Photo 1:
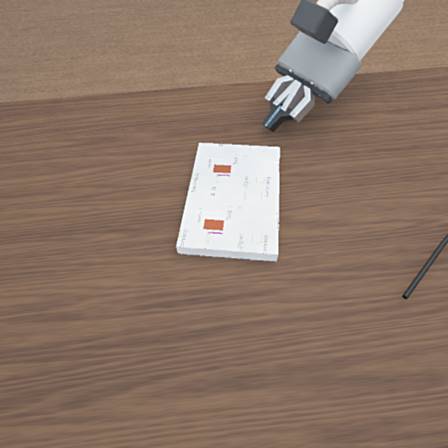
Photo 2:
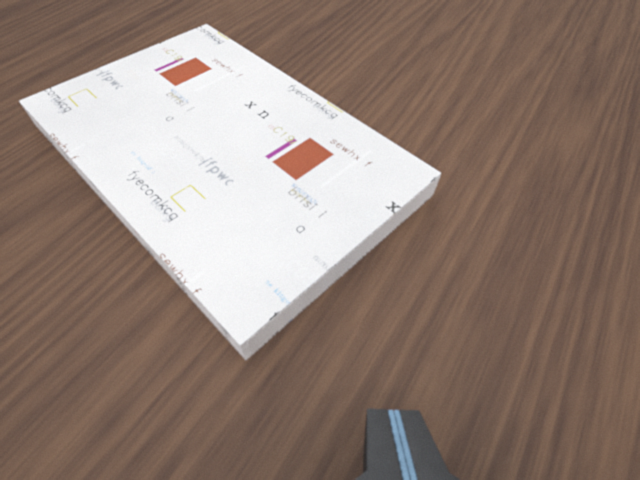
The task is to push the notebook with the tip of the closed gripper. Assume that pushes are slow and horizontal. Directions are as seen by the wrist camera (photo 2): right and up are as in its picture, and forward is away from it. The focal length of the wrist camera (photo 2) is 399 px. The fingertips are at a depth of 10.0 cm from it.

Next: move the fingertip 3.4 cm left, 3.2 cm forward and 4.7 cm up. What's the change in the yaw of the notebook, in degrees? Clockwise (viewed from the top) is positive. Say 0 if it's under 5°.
0

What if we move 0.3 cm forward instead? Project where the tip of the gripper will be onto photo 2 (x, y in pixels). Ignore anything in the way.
(389, 425)

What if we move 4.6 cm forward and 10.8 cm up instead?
(368, 77)

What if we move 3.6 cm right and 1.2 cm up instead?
(533, 383)

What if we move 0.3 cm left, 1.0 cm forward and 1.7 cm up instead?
(374, 353)

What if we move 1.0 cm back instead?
(399, 453)
